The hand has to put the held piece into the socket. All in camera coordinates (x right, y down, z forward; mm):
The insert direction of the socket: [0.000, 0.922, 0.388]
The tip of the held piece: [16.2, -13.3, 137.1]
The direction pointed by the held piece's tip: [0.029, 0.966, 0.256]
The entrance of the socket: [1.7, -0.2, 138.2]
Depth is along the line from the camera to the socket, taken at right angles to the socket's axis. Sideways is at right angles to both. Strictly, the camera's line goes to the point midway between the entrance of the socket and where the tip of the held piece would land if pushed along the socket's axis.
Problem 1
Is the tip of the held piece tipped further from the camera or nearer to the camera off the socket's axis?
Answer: nearer
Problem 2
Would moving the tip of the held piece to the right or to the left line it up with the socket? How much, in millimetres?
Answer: left, 14.2 mm
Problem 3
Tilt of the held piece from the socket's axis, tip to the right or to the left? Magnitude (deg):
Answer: right, 2°
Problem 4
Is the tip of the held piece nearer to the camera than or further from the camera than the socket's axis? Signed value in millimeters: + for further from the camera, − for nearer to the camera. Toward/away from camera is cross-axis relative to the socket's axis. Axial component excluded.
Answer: 5.0
